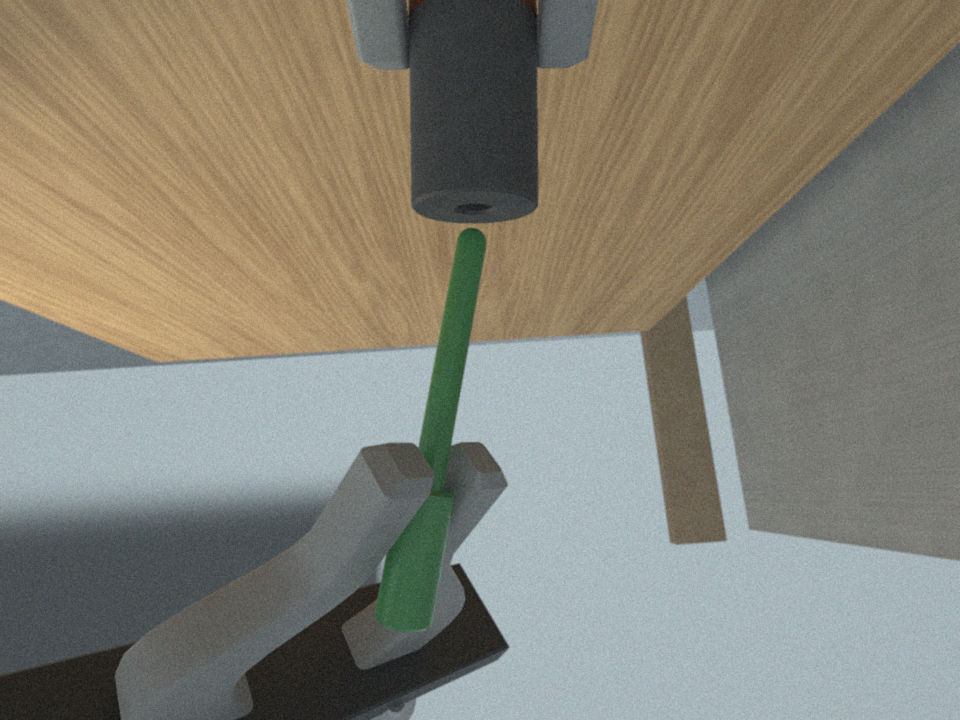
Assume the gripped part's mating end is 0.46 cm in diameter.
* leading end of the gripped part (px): [474, 229]
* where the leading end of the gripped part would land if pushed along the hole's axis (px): [473, 209]
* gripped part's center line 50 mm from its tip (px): [412, 567]
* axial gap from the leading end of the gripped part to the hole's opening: 3.1 mm
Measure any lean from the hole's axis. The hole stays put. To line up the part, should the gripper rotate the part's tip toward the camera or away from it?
Rotate the tip 10° toward the camera.
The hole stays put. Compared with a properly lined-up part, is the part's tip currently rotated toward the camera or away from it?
The tip is rotated 10° away from the camera.
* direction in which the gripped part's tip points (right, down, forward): [0.17, -0.97, 0.16]
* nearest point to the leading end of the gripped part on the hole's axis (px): [475, 229]
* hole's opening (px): [475, 209]
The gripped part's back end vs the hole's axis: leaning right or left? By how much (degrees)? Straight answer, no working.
left, 10°
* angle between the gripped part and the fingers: 39°
